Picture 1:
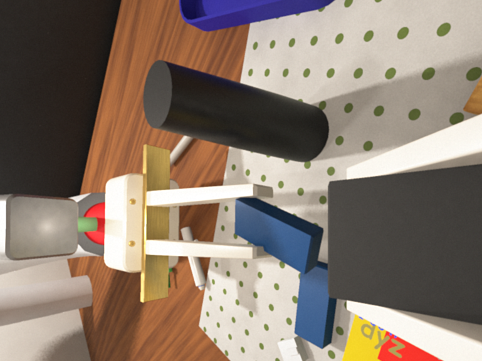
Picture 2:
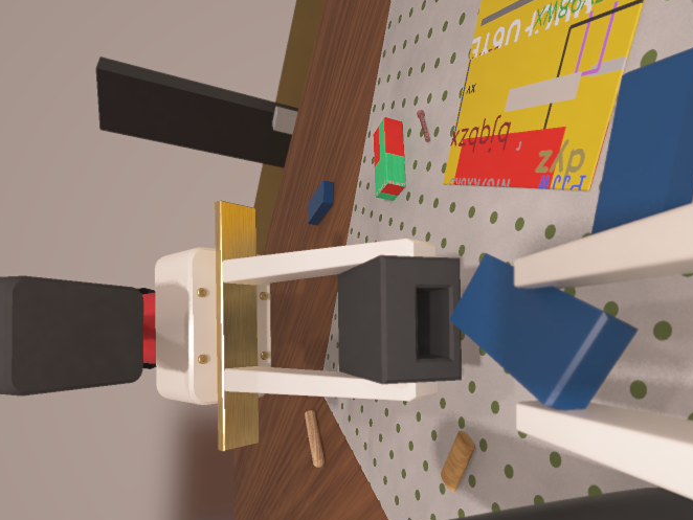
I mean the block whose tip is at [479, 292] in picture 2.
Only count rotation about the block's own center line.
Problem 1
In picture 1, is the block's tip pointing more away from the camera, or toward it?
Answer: toward
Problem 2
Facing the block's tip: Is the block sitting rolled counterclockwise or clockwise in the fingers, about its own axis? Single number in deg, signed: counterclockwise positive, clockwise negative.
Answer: +21.8
